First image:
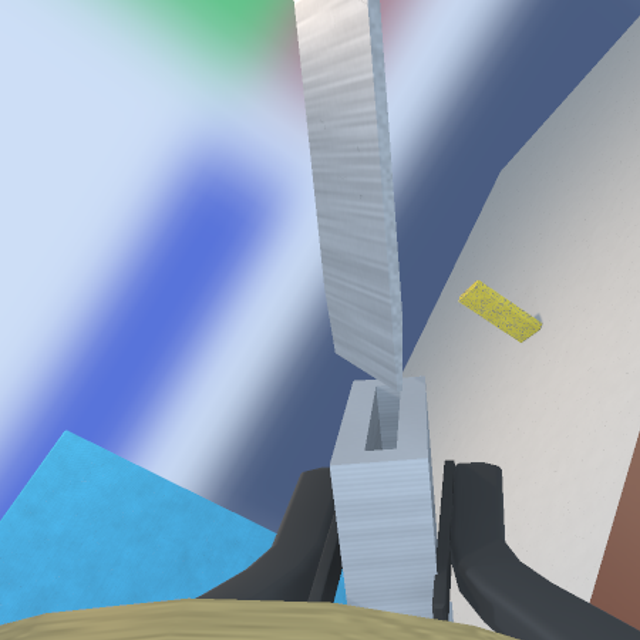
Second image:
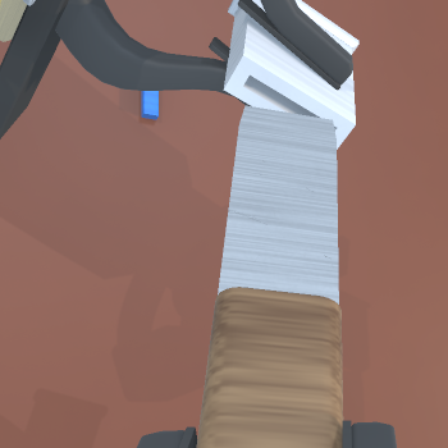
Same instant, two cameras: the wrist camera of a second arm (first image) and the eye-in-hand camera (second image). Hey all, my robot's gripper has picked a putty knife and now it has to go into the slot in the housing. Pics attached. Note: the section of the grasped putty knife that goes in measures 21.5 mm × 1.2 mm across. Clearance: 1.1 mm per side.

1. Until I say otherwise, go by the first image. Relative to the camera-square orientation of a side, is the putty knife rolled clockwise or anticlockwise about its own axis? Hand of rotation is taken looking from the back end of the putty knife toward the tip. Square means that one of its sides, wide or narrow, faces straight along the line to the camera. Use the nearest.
anticlockwise
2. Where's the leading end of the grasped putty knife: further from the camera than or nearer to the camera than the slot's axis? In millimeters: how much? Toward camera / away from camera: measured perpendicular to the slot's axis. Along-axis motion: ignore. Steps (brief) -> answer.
The first image: tip at (365, 370), slot at (385, 413)
The second image: tip at (289, 113), slot at (291, 107)
Let g be the gap along the axis, d the offset away from the first image's camera, and s the offset to the right in the first image
s ≈ -1.7 mm
In the first image it looks 5.2 mm out along the axis: 0.95 g + 0.32 d = 5.2
In the second image it looks -0.4 mm across the axis (right is positive): 0.92 d - 0.4 s = -0.4
Solving: g = 5.9 mm, d = -1.2 mm
Final answer: nearer, 1.2 mm
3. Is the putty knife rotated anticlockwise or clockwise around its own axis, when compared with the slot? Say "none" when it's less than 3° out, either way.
anticlockwise
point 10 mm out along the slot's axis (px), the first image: (377, 331)
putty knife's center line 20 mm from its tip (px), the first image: (349, 188)
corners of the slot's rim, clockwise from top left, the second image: (249, 74), (337, 127), (329, 137), (242, 86)
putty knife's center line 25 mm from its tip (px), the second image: (285, 183)
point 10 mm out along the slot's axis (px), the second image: (290, 132)
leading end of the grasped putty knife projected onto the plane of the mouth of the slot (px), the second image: (290, 99)
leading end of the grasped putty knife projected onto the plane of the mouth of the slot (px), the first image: (370, 418)
